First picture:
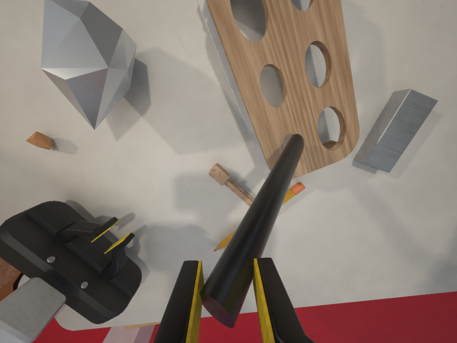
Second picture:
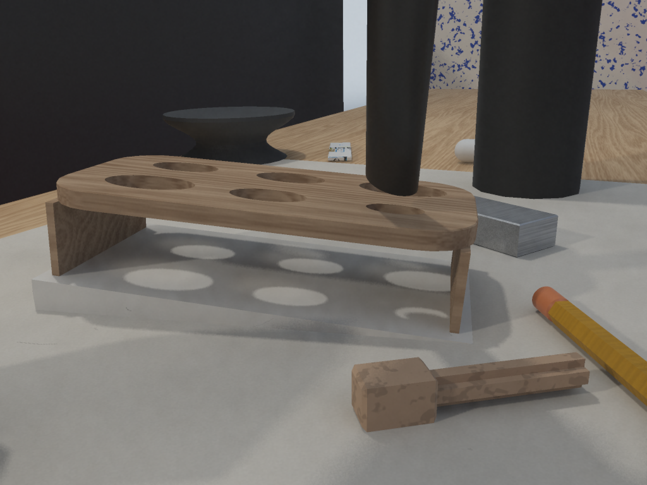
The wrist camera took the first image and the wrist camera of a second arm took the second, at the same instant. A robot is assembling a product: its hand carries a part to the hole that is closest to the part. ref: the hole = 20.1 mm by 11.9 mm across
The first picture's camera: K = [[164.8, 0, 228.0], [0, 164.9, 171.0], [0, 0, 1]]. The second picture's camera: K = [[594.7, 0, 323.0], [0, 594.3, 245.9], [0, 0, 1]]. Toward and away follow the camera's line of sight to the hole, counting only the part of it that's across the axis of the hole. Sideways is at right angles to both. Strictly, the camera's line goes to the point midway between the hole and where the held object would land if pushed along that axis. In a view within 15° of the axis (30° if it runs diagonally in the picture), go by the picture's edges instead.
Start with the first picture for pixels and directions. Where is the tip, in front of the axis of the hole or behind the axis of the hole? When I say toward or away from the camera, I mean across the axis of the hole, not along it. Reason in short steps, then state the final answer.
The first picture: tip at (295, 146), hole at (291, 146)
The second picture: tip at (391, 181), hole at (395, 209)
Let g be the gap along the axis, d the offset away from the first picture's camera, and s the offset downward in the first picture
s ≈ -1.2 mm
In the first picture it looks 2.4 mm out along the axis: 0.42 g + 0.91 d + 0.01 s = 2.4
In the second picture it looks 9.2 mm out along the axis: 0.97 g + 0.14 d - 0.21 s = 9.2
Solving: g = 9.5 mm, d = -1.7 mm
Final answer: In front
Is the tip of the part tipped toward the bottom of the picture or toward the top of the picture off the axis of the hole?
Up
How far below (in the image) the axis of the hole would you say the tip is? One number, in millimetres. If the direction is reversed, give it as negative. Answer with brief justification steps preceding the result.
Tip at (295, 146), hole at (291, 146)
Gap along the axis ≈ 9.5 mm
Pushed straight in, it lands at (290, 143)
Its miss has a component of 1.7 px toward the top of the picture
Scale that way ≈ 1.37 px/mm
Offset = 1.7 / 1.37 = 1.2 mm
Final answer: -1.2
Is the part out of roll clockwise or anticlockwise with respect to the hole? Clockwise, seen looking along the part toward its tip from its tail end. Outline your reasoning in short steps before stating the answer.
Across its tip, its midline runs from (287, 145) to (303, 147)
Matched to the hole, that would run from (287, 148) to (303, 144)
So it's rolled about 23° clockwise
Final answer: Clockwise
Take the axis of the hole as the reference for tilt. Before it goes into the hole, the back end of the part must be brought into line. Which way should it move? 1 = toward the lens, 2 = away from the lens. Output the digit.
2
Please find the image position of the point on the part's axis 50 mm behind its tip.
(275, 188)
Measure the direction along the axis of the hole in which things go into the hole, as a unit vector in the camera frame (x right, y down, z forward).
[-0.02, -0.36, 0.93]
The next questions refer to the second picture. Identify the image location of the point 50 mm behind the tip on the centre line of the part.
(399, 50)
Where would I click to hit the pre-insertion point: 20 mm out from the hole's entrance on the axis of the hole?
(401, 150)
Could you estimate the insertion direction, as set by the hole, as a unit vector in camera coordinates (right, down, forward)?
[-0.06, 0.95, 0.32]
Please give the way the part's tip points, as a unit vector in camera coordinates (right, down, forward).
[0.05, 0.61, 0.79]
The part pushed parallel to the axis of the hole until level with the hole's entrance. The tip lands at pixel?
(388, 208)
